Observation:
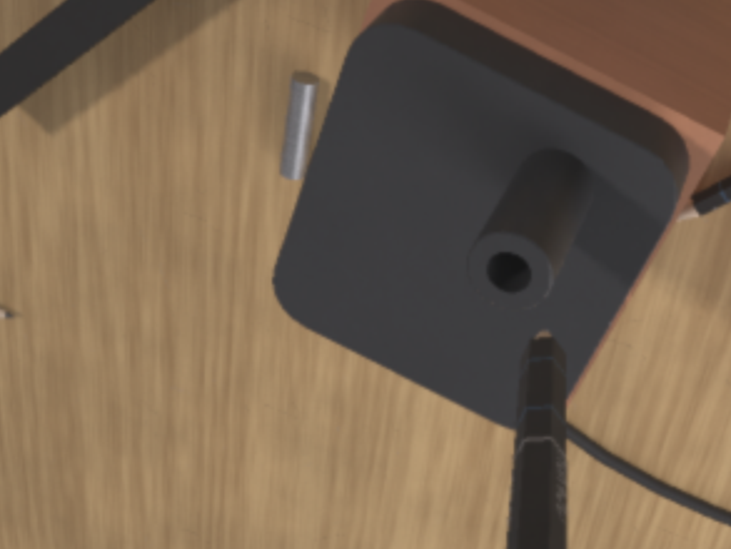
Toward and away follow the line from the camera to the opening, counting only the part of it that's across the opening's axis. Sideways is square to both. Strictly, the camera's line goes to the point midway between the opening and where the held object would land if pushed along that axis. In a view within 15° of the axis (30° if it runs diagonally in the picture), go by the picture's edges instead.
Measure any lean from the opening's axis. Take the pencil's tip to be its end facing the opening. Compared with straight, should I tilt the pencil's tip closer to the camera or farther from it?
Closer to the camera.
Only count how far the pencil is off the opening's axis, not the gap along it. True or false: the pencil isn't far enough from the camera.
False
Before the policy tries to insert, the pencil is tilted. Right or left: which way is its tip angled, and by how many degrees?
Left, 7 degrees
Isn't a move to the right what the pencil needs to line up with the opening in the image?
No
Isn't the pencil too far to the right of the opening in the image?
Yes
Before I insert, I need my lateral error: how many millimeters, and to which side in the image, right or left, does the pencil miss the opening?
11.0 mm, right
